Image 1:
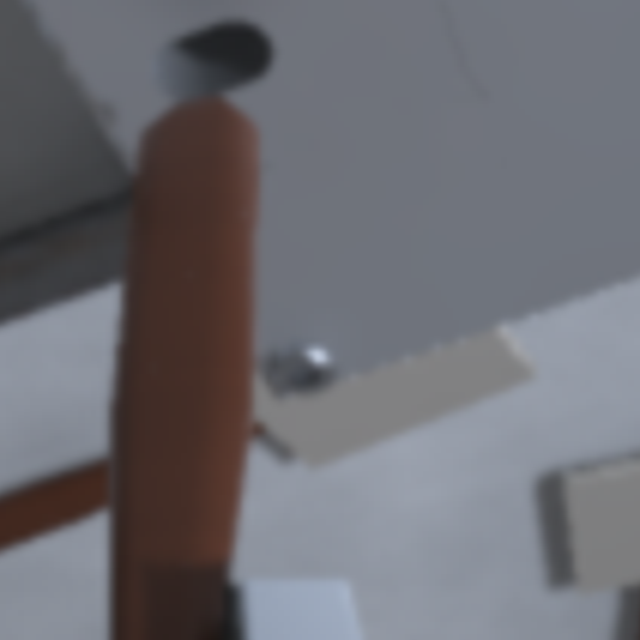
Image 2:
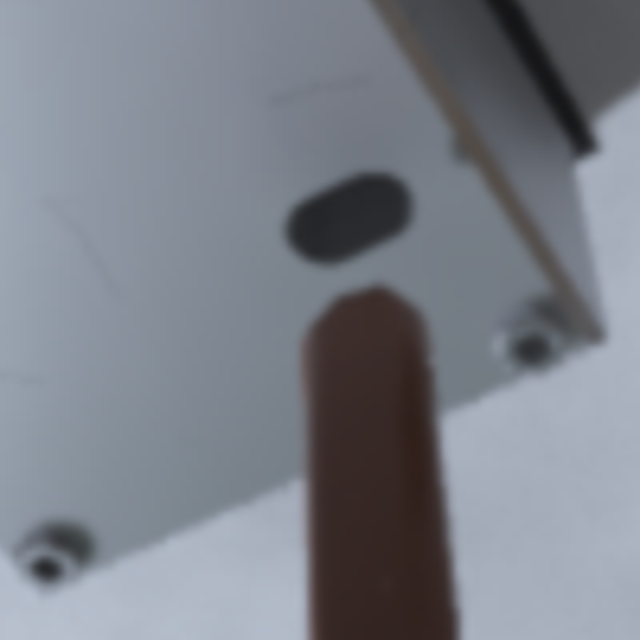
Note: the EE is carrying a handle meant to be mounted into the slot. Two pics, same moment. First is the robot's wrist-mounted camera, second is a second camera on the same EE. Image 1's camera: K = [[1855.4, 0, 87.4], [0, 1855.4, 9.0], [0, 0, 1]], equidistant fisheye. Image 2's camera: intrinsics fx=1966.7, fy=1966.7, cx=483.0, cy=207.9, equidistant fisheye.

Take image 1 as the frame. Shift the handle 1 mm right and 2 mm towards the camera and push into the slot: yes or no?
No. That move goes the wrong way. Turn the handle 12 degrees counterclockwise, as seen from its tail end. Shift the handle 1 mm right and 2 mm away from the camera. Then slide it straight in.
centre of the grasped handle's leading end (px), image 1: [200, 116]
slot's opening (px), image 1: [211, 62]
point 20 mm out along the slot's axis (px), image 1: [208, 198]
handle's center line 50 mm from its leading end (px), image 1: [171, 548]
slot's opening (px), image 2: [350, 219]
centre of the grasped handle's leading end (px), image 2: [363, 307]
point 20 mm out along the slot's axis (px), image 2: [353, 361]
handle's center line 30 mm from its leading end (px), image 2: [380, 566]
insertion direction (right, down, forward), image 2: [-0.07, -0.55, 0.84]
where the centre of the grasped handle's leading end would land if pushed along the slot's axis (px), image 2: [361, 235]
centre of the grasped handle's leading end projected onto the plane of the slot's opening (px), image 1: [202, 46]
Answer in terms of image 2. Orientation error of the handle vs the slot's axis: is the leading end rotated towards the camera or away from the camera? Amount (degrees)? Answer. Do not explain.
towards, 1 degree
